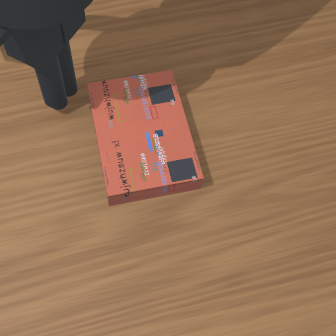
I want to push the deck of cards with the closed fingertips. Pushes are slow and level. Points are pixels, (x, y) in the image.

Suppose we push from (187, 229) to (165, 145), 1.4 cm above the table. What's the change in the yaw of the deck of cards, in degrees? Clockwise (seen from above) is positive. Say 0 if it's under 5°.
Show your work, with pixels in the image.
In the image, it goes mostly up.
The center of mass is at (142, 134).
The push's line passes right of the center of mass.
Pushing up, right of the center of mass, turns it counterclockwise.
Answer: -20
